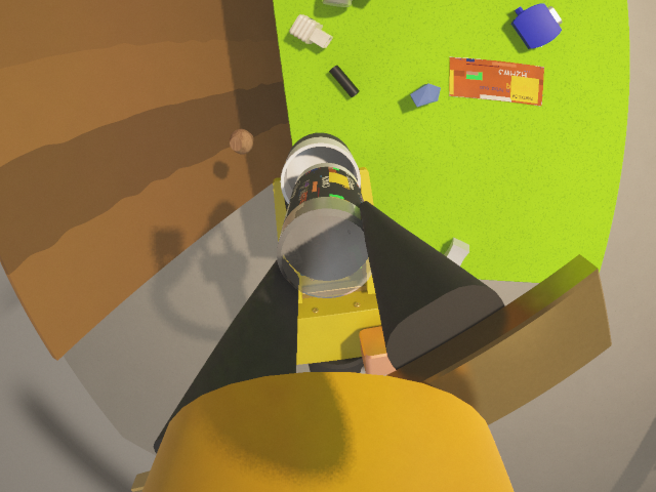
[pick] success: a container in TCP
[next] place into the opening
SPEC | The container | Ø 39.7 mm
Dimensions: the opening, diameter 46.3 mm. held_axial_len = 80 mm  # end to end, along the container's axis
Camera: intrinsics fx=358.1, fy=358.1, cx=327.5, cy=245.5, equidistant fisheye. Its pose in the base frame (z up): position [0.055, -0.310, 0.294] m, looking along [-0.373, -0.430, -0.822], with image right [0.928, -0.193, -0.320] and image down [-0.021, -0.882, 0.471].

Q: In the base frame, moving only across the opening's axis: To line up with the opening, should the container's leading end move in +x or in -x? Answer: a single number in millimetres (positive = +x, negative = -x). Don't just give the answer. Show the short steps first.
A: Move right ≈ -2.9 mm, along [0.93, -0.13, -0.35]
Move away from the camera ≈ -3.5 mm, along [-0.12, -0.99, 0.05]
x: -2.9 × 0.93 + -3.5 × -0.12 = -2.3 mm
So: -2.3
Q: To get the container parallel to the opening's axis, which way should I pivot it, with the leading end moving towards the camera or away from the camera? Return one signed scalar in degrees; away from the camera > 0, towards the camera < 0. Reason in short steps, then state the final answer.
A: If it were straight, the container would be seen about 18° from end-on
It's seen about 18° from end-on
Its tail end leans 18 - 18 = 0°
So: 0
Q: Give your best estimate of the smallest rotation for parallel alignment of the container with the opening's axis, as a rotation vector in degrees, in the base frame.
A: [0, 2, 0]
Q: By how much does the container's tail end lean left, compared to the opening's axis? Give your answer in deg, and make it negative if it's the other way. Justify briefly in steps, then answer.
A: Leading end at (326, 194)
50 mm back along its center line: (326, 228)
If it were straight, that would be at (329, 227)
The difference has a component of 2.8 px left
At about 2.17 px/mm, that's 2.8 / 2.17 = 1.3 mm
Its tail end leans asin(1.3 / 50) = 1° that way, so its leading end points right
So: 1
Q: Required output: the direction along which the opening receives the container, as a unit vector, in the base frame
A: [-0.36, 0.00, -0.93]
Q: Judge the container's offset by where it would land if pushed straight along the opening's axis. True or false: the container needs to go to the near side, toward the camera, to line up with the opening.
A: True
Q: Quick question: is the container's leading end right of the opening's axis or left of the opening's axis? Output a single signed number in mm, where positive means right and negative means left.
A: 2.9
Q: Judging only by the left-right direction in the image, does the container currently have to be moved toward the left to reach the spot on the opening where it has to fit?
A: Yes
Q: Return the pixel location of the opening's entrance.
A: (320, 182)
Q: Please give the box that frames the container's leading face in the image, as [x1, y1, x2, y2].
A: [296, 165, 356, 222]
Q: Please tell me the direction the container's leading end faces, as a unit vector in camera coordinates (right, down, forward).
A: [-0.01, -0.44, 0.90]
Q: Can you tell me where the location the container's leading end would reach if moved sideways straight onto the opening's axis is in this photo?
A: (321, 189)
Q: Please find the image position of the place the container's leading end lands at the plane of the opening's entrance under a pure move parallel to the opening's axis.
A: (325, 187)
